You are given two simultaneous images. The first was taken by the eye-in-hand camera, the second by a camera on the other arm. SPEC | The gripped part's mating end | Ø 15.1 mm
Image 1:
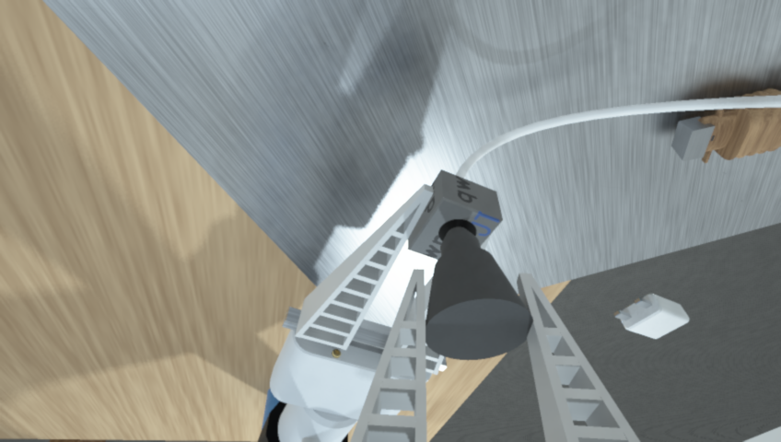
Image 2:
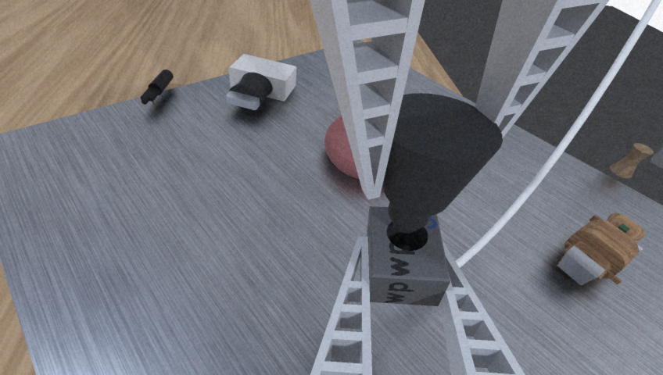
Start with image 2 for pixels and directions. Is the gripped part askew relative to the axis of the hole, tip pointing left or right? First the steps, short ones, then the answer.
Tip at [404, 224]
30 mm back along its center line: [426, 161]
If it were straight, that would be at [419, 163]
The difference has a component of 6.1 px right
At about 3.32 px/mm, that's 6.1 / 3.32 = 1.8 mm
Its tail end leans asin(1.8 / 30) = 3° that way, so its tip points left
Answer: Left

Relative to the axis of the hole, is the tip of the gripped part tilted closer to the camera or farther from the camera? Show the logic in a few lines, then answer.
Tip at [404, 224]
30 mm back along its center line: [426, 161]
If it were straight, that would be at [419, 163]
The difference has a component of 3.5 px farther from the camera
At about 2.08 px/mm, that's 3.5 / 2.08 = 1.7 mm
Its tail end leans asin(1.7 / 30) = 3° that way, so its tip points closer to the camera
Answer: Closer

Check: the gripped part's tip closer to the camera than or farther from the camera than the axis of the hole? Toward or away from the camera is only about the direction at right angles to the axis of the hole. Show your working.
Image 2: tip at [404, 224], hole at [407, 233]
Image 1: tip at [457, 234], hole at [457, 233]
Let g be the gap along the axis, d the offset away from image 2's camera, and s the offset to the right in image 2
s ≈ -1.7 mm
In image 2 it looks 3.1 mm out along the axis: 0.62 g + 0.78 d + 0.01 s = 3.1
In image 1 it looks 0.7 mm out along the axis: 0.69 g - 0.47 d + 0.54 s = 0.7
Solving: g = 3.3 mm, d = 1.4 mm
Answer: Farther

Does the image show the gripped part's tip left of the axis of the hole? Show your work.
Tip at [404, 224], hole at [407, 233]
Gap along the axis ≈ 3.3 mm
Pushed straight in, it lands at [403, 229]
Its miss has a component of 4.7 px left
Scale that way ≈ 2.73 px/mm
Offset = 4.7 / 2.73 = 1.7 mm
Answer: Yes

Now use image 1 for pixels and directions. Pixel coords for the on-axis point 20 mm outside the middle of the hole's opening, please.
[461, 270]

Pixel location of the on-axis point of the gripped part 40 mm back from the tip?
[475, 321]

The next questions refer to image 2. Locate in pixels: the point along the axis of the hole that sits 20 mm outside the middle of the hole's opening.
[416, 197]

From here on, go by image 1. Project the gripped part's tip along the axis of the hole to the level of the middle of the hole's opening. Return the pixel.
[456, 229]
